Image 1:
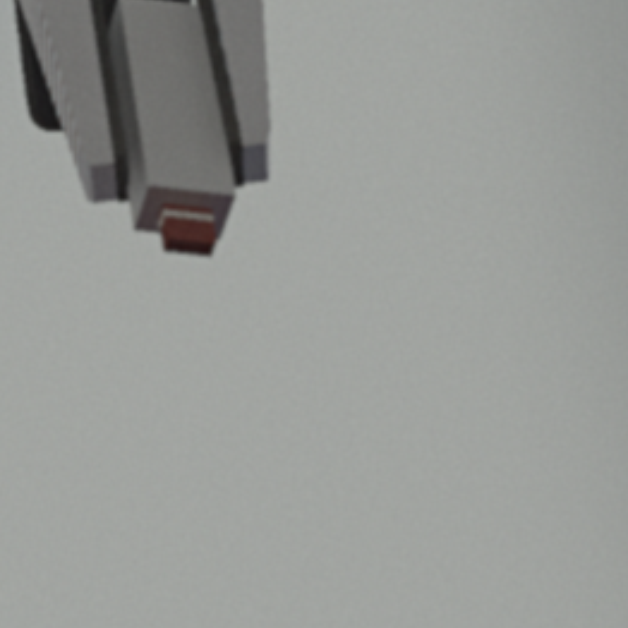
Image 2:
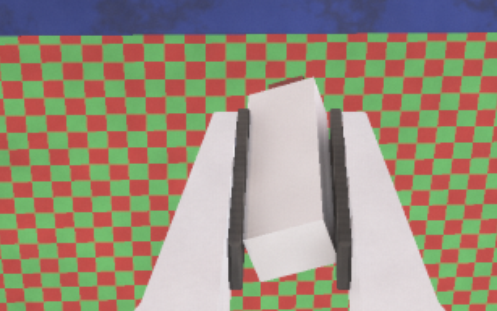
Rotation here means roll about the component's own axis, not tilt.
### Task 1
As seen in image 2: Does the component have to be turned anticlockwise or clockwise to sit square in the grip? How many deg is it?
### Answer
18 degrees clockwise

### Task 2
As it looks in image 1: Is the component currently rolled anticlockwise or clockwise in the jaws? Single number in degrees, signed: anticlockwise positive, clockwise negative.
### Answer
-18

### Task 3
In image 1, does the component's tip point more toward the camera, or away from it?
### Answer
toward

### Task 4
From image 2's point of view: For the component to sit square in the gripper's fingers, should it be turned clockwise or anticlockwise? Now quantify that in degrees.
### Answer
18 degrees clockwise

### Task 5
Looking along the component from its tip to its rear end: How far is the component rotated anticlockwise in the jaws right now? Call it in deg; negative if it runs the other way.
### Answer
-18
